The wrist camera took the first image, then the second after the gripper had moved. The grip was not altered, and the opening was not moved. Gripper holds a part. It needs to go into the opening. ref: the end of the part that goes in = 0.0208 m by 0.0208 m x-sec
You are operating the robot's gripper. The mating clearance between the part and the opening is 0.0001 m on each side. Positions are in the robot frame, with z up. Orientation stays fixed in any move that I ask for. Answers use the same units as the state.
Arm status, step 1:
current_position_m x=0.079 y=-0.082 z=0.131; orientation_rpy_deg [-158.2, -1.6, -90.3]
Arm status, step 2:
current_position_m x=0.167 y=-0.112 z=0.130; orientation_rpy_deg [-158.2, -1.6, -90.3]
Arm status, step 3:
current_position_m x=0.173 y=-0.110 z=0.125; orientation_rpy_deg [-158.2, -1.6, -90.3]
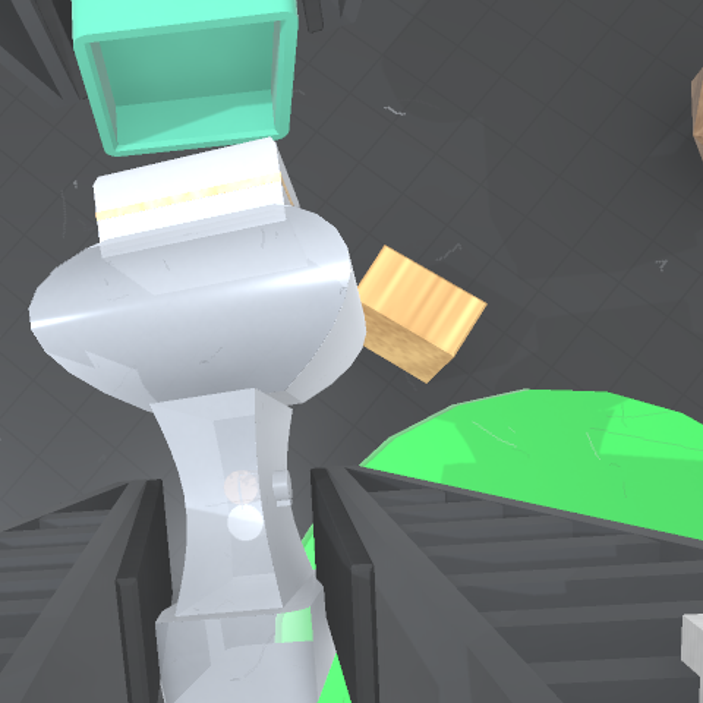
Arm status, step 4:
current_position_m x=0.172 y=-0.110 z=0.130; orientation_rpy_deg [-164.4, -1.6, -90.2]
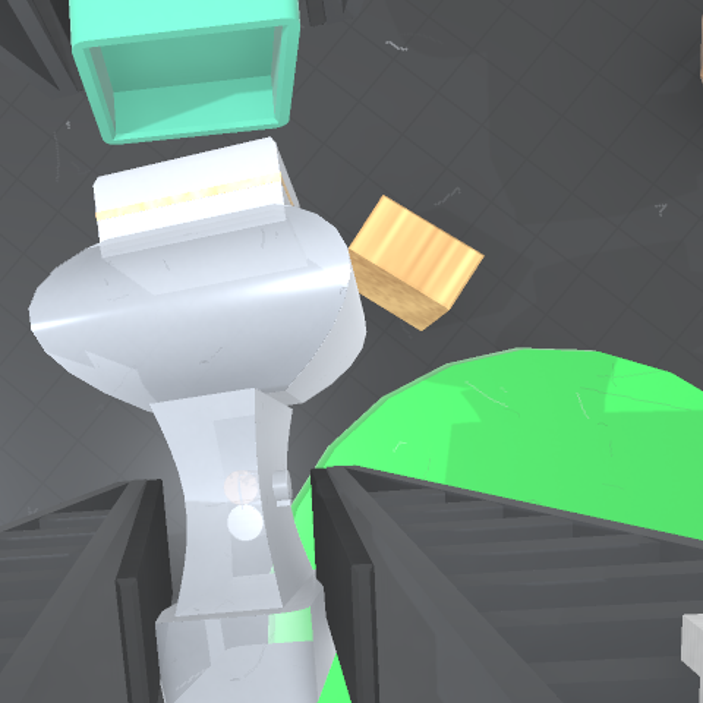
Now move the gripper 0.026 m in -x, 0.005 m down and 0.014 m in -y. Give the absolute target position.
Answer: x=0.146 y=-0.124 z=0.125
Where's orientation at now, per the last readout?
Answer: [-164.4, -1.6, -90.2]
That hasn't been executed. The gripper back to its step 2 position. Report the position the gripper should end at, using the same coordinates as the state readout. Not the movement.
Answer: x=0.167 y=-0.112 z=0.130
